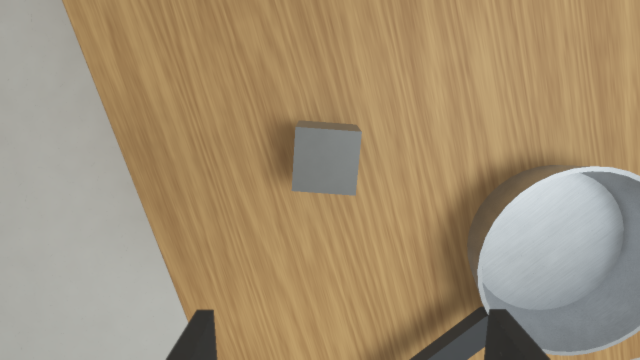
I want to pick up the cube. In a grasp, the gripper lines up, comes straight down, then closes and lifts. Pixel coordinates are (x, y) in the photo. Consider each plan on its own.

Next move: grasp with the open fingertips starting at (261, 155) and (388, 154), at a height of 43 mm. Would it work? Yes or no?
Yes

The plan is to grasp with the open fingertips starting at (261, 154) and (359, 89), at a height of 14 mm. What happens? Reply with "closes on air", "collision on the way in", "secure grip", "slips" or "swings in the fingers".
slips

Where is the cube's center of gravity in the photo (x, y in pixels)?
(325, 155)

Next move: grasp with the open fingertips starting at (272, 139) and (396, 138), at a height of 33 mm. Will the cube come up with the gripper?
Yes

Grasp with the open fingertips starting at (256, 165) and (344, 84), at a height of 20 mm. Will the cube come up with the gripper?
No.

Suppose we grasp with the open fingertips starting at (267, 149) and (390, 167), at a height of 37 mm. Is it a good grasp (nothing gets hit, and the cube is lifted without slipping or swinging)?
Yes
